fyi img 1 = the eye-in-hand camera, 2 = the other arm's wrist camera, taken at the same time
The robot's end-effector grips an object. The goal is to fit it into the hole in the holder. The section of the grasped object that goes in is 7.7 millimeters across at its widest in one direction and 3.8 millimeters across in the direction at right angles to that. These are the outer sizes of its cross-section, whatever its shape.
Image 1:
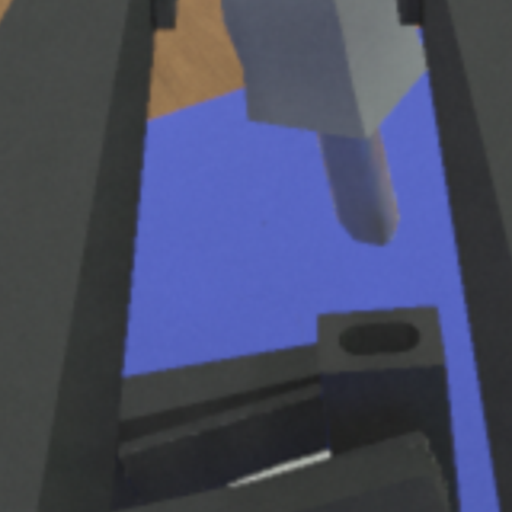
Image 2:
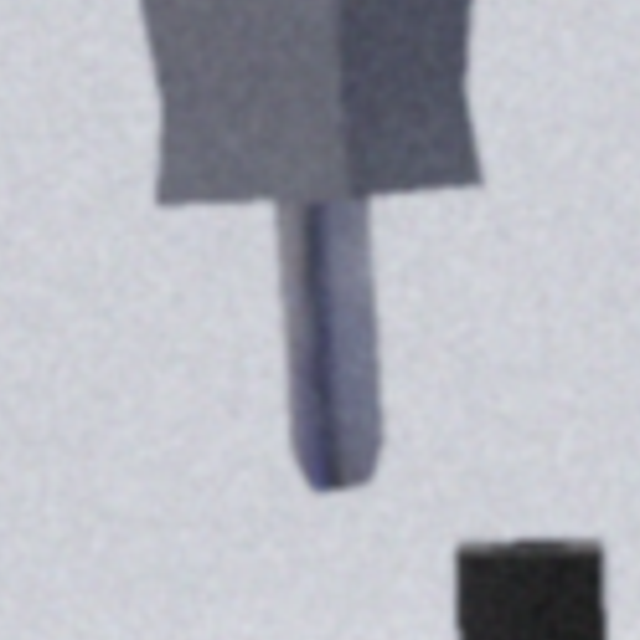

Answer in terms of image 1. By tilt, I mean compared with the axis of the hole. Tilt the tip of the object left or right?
Left

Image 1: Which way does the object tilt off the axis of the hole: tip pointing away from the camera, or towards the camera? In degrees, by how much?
1 deg towards

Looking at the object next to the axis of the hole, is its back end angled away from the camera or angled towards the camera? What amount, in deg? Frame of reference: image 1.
1 deg away

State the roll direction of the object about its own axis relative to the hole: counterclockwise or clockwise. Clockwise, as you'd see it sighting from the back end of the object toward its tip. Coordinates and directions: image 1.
clockwise

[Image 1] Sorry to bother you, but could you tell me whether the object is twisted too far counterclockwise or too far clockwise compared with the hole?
Clockwise

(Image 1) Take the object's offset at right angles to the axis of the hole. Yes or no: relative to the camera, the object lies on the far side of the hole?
Yes

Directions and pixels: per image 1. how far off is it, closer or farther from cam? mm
farther, 12.0 mm
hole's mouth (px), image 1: (379,338)
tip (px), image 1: (372,237)
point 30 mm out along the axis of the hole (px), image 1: (352,93)
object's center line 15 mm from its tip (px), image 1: (345,122)
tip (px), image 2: (341,487)
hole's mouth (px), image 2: (529,544)
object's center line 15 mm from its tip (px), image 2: (325,254)
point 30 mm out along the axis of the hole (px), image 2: (515,75)
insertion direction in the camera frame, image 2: [0.03, 1.00, 0.07]
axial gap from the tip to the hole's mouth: 0.41 cm
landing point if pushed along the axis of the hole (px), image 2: (343,549)
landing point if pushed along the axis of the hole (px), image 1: (375,267)

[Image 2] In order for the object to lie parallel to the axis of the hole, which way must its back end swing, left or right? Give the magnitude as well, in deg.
2 deg right

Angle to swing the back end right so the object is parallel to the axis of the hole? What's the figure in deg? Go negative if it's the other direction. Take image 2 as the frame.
2
